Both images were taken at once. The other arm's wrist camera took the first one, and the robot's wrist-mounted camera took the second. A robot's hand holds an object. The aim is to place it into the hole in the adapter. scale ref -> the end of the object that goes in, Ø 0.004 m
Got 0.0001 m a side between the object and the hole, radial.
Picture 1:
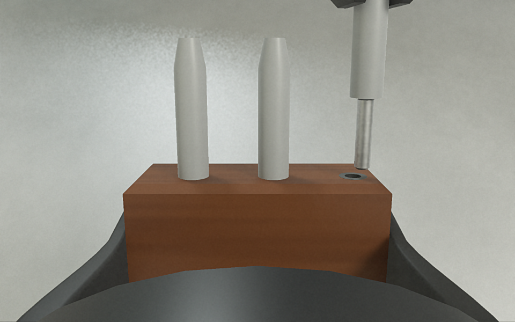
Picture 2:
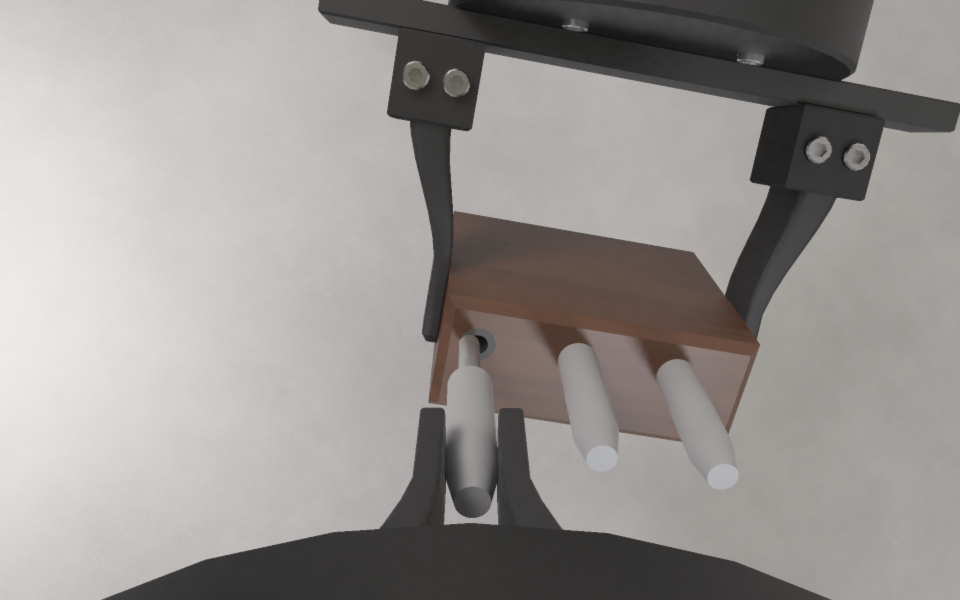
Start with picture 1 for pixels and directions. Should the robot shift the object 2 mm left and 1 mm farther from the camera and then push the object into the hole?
Not yet. Tilt the object's back end 2° farther from the camera, pivoting on its leading end. Then make that move, and push it straight in.

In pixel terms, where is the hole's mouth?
(352,176)

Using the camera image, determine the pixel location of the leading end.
(361,168)

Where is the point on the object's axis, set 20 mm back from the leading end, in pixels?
(366,88)

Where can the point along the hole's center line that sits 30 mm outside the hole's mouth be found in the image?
(359,55)

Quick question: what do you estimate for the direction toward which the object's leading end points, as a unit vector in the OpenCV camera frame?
[0.01, 0.96, 0.26]

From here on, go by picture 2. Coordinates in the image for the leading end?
(469,343)

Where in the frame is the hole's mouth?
(477,344)

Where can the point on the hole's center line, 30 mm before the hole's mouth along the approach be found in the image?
(478,426)

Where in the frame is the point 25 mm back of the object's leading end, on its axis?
(470,405)

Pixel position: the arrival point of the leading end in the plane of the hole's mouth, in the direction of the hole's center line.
(469,337)

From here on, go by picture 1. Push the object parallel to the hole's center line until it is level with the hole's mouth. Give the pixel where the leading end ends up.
(361,177)

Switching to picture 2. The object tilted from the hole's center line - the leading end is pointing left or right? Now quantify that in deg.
1° left
